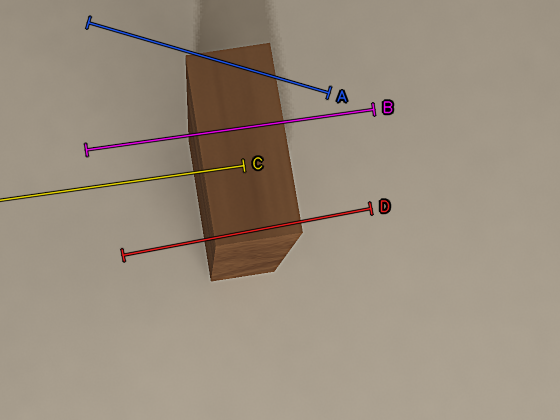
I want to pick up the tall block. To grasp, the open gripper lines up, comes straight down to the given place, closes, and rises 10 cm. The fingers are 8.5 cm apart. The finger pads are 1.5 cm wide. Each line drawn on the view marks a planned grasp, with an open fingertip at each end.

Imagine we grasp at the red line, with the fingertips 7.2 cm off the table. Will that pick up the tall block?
Yes.
